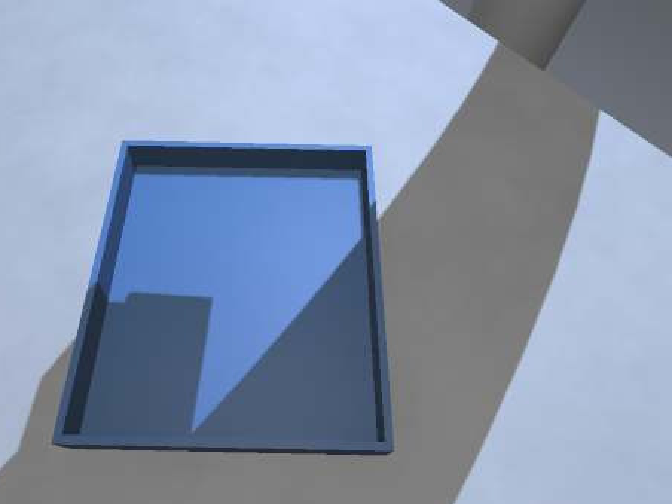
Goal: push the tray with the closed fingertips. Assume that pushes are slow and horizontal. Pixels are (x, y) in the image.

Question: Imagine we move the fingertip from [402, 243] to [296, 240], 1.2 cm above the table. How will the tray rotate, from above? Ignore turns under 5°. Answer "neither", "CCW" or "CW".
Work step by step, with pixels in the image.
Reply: In the image, it goes mostly left.
The center of mass is at [239, 284]. Projected to the push's height, it's at [238, 279].
The push's line passes above the center of mass.
Pushing left, above the center of mass, turns it counterclockwise.
Answer: CCW
